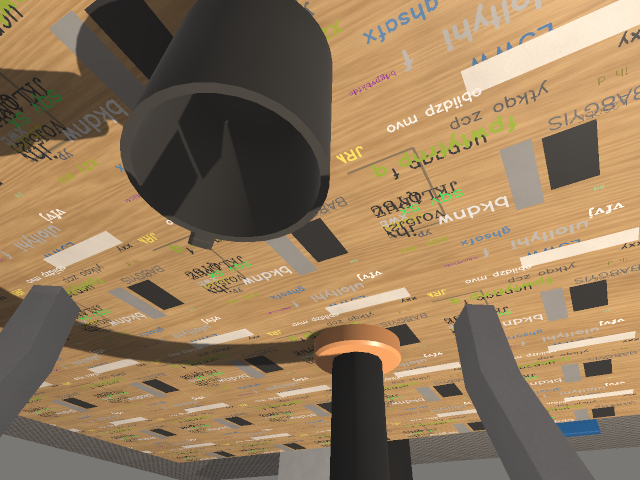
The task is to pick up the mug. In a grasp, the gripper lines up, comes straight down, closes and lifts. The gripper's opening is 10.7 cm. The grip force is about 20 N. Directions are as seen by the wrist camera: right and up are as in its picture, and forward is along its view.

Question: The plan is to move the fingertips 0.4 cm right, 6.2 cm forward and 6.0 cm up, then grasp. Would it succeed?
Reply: No.

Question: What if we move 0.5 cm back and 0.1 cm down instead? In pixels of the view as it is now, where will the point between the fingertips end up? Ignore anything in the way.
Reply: (262, 314)

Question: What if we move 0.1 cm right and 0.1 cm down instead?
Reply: (268, 310)
